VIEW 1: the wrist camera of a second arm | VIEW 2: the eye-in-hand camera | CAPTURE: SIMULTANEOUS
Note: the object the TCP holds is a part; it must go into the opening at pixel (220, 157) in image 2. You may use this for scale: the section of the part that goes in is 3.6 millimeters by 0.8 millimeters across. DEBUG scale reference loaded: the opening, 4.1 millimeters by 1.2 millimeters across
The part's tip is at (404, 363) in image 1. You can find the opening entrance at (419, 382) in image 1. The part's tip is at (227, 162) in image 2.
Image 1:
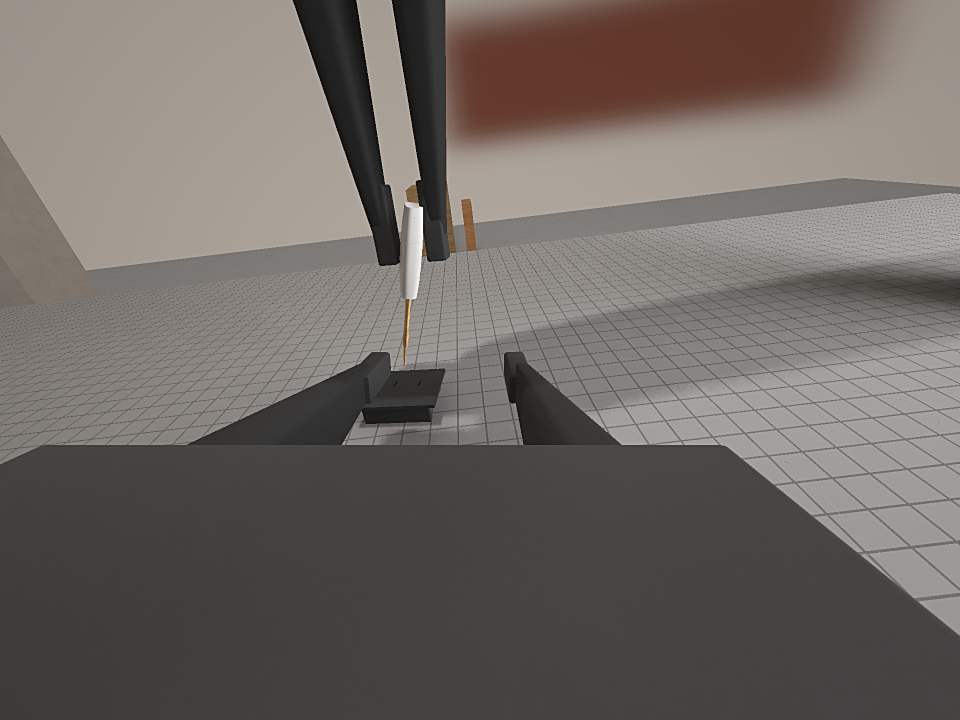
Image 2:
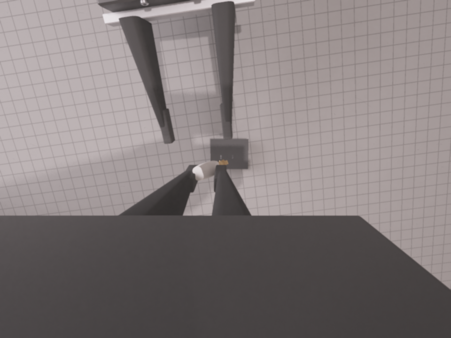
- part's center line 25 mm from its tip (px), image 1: (407, 314)
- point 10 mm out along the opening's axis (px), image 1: (415, 364)
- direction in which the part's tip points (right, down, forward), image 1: [-0.16, 0.82, 0.55]
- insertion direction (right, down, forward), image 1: [0.11, 0.86, 0.49]
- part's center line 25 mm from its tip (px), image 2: (219, 165)
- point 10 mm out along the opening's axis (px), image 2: (220, 158)
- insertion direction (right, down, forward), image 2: [0.00, -0.19, 0.98]
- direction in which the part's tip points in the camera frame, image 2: [0.27, -0.14, 0.95]
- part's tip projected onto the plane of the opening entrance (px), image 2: (227, 160)
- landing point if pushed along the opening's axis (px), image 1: (407, 379)
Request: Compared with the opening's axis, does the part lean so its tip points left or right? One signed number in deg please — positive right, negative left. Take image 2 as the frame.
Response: 16
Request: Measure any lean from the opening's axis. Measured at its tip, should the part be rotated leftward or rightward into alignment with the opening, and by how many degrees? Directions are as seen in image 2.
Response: Leftward, 16°
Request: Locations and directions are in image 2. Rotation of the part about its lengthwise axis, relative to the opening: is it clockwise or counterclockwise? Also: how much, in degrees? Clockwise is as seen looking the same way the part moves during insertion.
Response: Can't tell exactly from this view: probably between 7° counterclockwise and 57° counterclockwise. A closer look or another angle would help.
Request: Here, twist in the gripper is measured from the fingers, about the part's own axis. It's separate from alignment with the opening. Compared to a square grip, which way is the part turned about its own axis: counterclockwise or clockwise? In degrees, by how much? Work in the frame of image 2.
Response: Can't tell exactly from this view: probably between 15° clockwise and 35° counterclockwise. A closer look or another angle would help.
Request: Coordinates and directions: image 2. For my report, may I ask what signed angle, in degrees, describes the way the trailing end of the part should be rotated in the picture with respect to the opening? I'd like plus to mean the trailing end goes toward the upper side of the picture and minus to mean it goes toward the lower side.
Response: -3°
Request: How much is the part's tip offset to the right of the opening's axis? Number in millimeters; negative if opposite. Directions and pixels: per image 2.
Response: 6.3
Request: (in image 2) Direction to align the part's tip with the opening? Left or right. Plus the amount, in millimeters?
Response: 6.3 mm left
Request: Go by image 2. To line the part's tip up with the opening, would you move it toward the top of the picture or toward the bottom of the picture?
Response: up
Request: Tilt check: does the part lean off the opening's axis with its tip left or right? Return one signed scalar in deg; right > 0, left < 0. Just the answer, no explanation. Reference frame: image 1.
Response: -14
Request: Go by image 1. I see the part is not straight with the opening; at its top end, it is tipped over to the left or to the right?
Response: It is tipped to the right.
